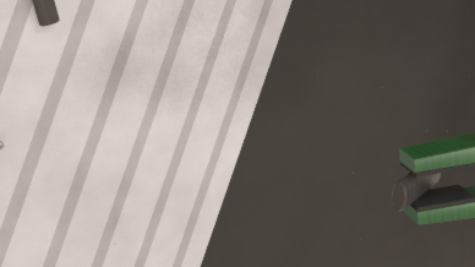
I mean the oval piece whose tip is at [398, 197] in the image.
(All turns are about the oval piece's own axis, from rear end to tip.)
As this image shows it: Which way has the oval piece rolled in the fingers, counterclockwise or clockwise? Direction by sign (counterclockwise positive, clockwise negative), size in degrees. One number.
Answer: -8
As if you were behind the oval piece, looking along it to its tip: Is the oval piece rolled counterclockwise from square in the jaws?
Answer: Yes
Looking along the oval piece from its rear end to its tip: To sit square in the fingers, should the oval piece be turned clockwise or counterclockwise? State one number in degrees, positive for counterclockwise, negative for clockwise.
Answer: -8
